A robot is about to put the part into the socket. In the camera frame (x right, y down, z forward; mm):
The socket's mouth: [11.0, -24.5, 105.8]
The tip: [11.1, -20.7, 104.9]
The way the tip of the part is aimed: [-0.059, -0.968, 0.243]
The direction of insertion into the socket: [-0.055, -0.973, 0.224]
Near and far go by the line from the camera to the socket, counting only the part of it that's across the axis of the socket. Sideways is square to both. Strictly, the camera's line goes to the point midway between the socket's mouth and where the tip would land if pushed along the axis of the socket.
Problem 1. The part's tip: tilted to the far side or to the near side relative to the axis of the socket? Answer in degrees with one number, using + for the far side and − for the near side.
1.1

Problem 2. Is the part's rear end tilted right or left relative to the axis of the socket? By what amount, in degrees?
Right, 0.4 deg

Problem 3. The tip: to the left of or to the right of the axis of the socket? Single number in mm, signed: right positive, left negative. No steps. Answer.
0
